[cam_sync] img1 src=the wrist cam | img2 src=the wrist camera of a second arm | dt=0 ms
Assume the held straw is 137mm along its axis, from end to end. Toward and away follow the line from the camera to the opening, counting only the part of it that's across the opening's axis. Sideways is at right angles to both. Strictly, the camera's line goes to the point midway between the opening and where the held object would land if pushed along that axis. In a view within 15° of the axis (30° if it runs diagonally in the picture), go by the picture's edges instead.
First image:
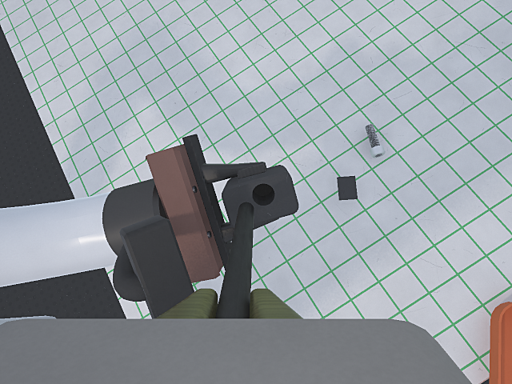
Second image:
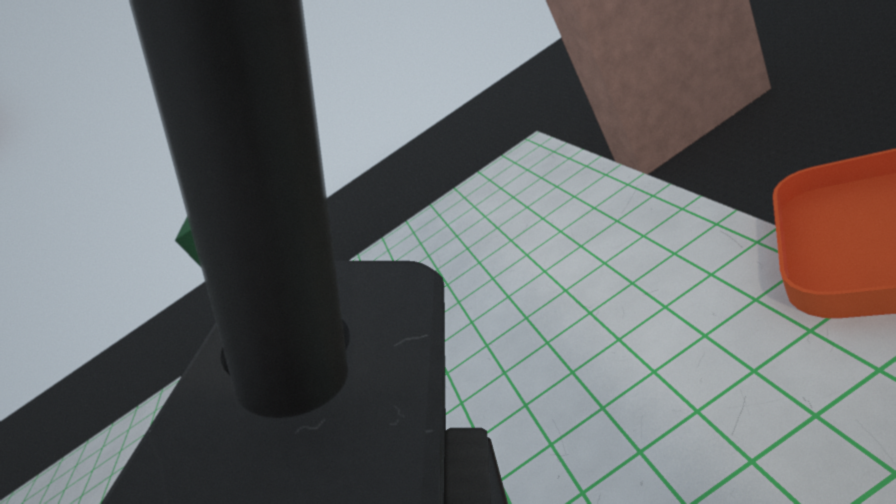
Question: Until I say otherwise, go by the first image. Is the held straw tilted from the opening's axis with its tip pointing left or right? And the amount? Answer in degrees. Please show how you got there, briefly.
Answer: Tip at (246, 209)
50 mm back along its center line: (243, 235)
If it were straight, that would be at (243, 235)
The difference has a component of 0.3 px left
At about 2.03 px/mm, that's 0.3 / 2.03 = 0.1 mm
Its back end leans asin(0.1 / 50) = 0° that way
So: 0°
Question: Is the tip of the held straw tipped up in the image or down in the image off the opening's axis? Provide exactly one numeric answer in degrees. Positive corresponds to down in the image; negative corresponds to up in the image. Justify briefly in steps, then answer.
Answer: Tip at (246, 209)
50 mm back along its center line: (243, 235)
If it were straight, that would be at (243, 235)
The difference has a component of 0.4 px down in the image
At about 1.94 px/mm, that's 0.4 / 1.94 = 0.2 mm
Its back end leans asin(0.2 / 50) = 0° that way
So: 0
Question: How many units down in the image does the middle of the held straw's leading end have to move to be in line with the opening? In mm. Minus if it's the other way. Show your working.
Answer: Tip at (246, 209), opening at (263, 194)
Gap along the axis ≈ 6.5 mm
Pushed straight in, it lands at (246, 207)
Its miss has a component of 12.4 px down in the image
Scale that way ≈ 1.5 px/mm
Offset = 12.4 / 1.5 = 8.3 mm
So: -8.3
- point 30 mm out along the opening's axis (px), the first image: (264, 205)
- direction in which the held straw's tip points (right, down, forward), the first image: [0.00, -0.21, 0.98]
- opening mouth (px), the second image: (286, 342)
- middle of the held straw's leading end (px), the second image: (292, 376)
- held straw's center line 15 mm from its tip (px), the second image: (264, 229)
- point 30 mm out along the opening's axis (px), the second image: (235, 79)
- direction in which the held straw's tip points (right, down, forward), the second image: [0.00, 0.87, 0.50]
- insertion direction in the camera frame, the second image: [0.00, 0.87, 0.50]
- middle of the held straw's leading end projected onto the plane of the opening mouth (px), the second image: (302, 427)
